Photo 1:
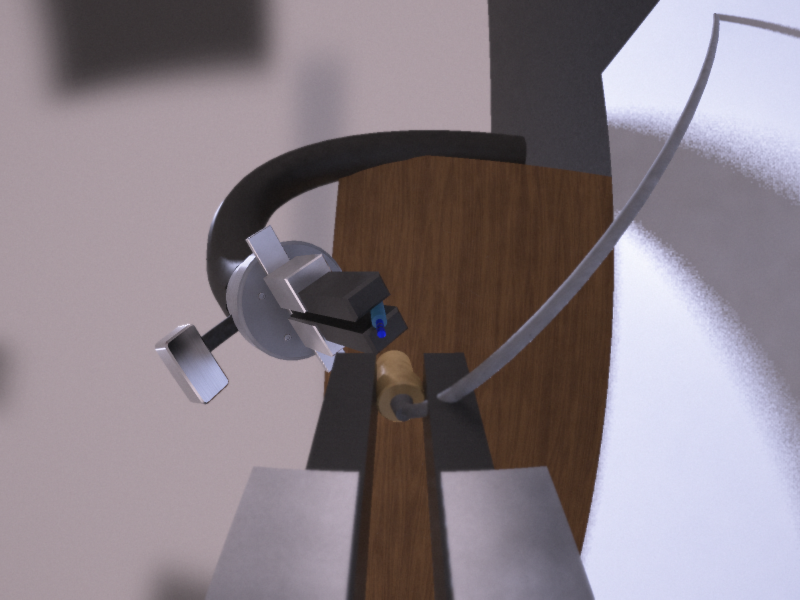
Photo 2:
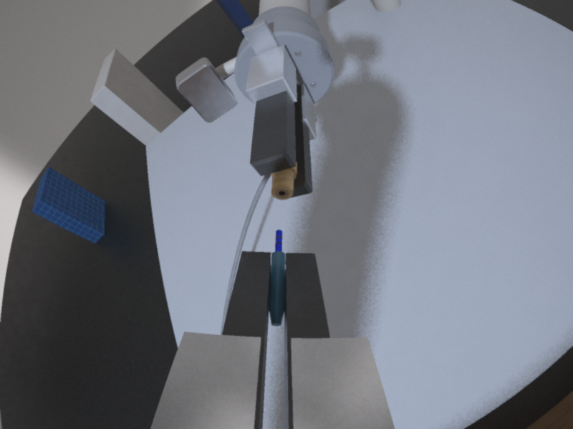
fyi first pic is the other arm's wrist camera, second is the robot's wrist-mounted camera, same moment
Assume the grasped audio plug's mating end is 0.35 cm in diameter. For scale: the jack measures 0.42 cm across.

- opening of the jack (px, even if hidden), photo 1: [393, 365]
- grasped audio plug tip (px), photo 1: [381, 334]
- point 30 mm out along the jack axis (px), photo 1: [385, 329]
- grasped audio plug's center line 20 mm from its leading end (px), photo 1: [378, 317]
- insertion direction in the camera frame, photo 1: [0.13, 0.37, -0.92]
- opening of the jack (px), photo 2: [282, 193]
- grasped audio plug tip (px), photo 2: [279, 230]
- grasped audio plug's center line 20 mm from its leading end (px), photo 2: [278, 265]
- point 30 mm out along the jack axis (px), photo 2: [278, 237]
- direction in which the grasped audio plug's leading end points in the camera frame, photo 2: [0.01, -0.80, 0.60]
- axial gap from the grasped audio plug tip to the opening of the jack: 27 mm
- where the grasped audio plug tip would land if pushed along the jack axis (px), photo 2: [282, 191]
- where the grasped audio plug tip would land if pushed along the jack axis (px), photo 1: [388, 367]
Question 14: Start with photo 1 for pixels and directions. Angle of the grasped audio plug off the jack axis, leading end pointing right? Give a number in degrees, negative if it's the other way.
-1
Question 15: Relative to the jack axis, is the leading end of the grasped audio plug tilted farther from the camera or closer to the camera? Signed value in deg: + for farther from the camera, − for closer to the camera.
-2
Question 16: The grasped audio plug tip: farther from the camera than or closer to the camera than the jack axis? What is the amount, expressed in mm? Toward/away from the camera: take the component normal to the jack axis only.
1 mm farther
